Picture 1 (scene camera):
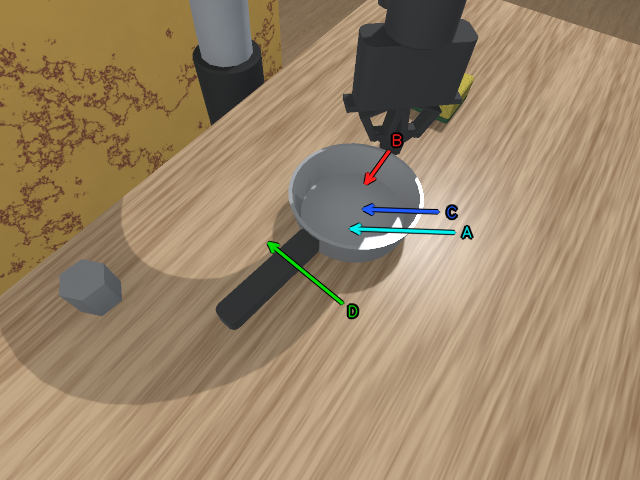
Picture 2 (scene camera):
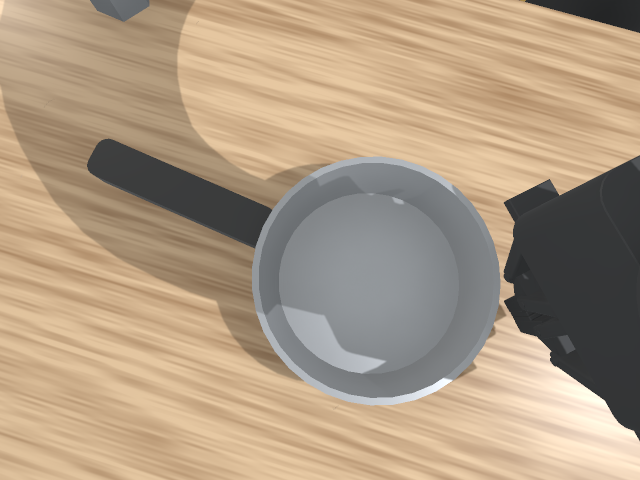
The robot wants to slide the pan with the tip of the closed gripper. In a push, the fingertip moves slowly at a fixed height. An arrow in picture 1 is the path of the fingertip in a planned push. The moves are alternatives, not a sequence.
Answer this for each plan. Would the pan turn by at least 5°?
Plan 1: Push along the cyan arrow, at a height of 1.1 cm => Yes.
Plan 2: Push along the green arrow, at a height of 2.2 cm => Yes.
